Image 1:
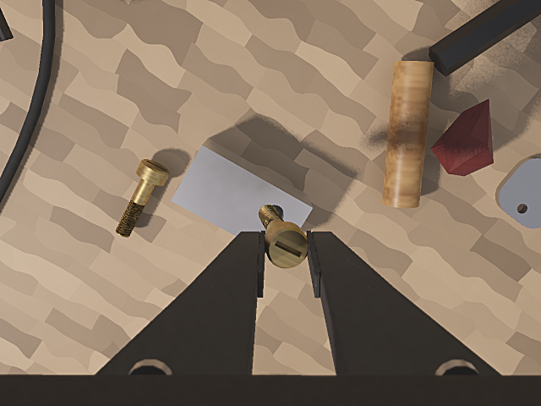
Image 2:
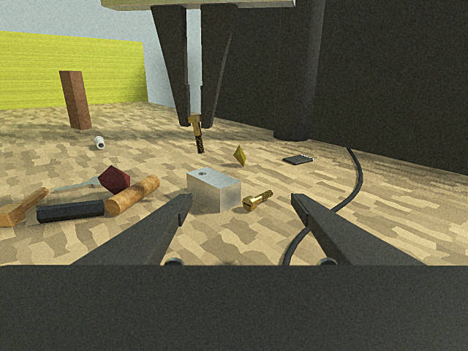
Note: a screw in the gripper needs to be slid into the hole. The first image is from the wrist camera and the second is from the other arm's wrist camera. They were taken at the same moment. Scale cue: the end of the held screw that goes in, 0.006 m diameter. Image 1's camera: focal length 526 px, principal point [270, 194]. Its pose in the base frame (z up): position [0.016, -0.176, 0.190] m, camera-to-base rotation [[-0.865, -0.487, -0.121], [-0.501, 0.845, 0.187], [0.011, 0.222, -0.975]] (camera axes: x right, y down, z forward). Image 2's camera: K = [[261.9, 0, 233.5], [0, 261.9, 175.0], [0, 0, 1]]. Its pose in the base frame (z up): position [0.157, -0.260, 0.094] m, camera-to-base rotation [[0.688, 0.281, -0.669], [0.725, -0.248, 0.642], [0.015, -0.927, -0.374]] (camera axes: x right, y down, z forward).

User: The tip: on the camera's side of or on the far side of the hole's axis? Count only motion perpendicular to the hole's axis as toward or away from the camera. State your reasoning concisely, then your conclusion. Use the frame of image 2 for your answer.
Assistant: Image 2: tip at [201, 153], hole at [202, 173]
Image 1: tip at [267, 213], hole at [274, 214]
Let g be the gap along the axis, d the offset away from image 2's camera, and s the offset to the right in image 2
s ≈ -0.1 mm
In image 2 it looks 16.5 mm out along the axis: 0.93 g + 0.37 d = 16.5
In image 1 it looks -0.5 mm out along the axis: 0.26 g + 0.91 d + 0.32 s = -0.5
Solving: g = 20.2 mm, d = -6.3 mm
=> Camera's side
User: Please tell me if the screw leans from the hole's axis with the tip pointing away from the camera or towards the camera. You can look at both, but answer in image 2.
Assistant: Towards
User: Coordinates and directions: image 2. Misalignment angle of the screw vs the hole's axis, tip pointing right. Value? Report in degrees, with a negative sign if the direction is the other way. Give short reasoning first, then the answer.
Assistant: Tip at [201, 153]
20 mm back along its center line: [196, 127]
If it were straight, that would be at [200, 128]
The difference has a component of 3.6 px left
At about 1.3 px/mm, that's 3.6 / 1.3 = 2.8 mm
Its tail end leans asin(2.8 / 20) = 8° that way, so its tip points right
=> 8
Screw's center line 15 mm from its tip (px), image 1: [277, 229]
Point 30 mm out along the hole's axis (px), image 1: [275, 240]
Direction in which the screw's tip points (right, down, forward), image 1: [-0.19, -0.28, 0.94]
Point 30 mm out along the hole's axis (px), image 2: [200, 139]
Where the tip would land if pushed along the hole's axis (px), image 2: [202, 176]
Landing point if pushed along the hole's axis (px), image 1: [267, 198]
